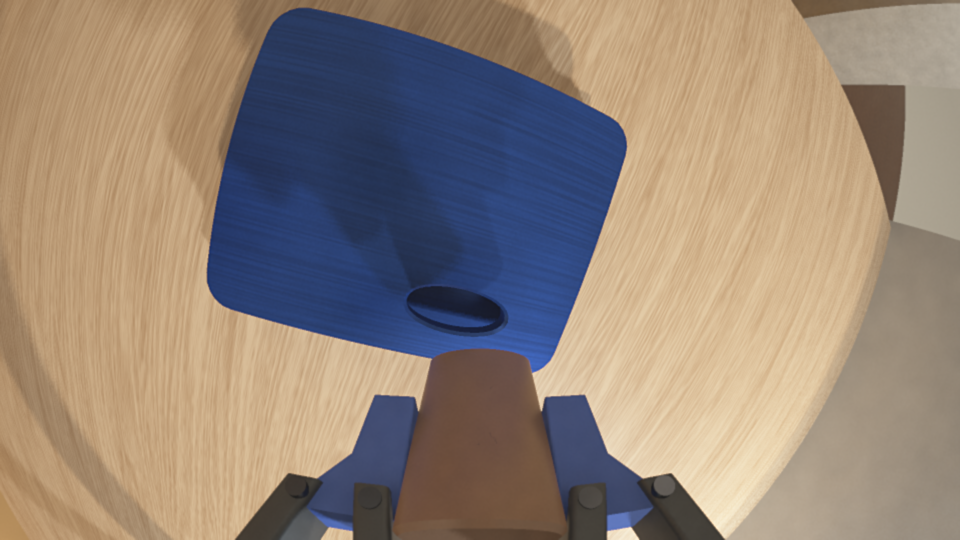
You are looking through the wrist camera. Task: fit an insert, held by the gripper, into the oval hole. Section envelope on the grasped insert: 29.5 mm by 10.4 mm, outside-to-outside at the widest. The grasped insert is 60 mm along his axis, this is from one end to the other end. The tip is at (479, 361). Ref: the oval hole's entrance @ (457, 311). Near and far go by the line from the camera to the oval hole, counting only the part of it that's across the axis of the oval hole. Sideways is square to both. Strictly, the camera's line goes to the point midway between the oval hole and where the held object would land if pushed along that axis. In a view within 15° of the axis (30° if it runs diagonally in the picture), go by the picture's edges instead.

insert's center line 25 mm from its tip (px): (479, 414)
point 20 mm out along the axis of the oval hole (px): (471, 338)
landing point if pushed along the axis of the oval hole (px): (469, 340)
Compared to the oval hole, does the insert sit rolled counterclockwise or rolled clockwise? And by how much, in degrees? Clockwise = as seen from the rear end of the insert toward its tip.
19° counterclockwise
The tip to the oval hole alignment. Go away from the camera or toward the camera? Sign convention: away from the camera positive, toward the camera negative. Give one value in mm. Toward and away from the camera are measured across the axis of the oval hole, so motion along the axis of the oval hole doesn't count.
-11
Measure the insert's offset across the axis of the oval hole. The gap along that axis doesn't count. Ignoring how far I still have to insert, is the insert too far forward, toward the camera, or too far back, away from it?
It's too far back.
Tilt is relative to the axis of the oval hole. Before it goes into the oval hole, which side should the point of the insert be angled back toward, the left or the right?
It should be angled back toward the left.
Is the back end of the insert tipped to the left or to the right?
left
